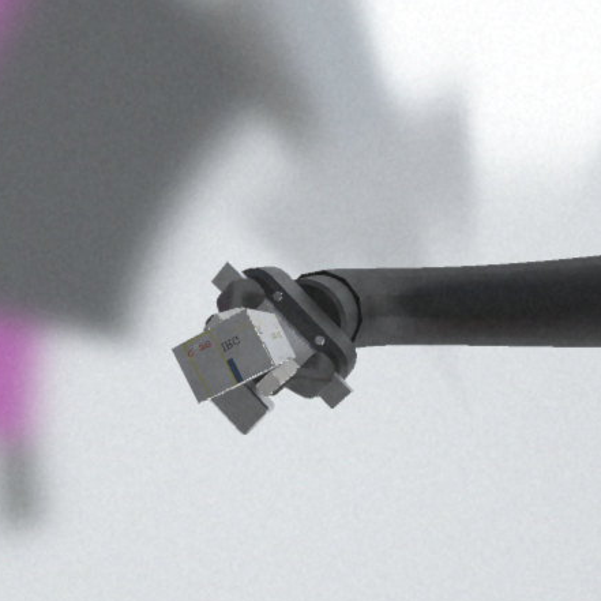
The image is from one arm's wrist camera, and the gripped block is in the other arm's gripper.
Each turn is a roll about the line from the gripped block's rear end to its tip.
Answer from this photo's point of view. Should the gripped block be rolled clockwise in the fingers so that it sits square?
No

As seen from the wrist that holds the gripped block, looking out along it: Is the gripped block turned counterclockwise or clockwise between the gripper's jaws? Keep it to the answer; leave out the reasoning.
Counterclockwise
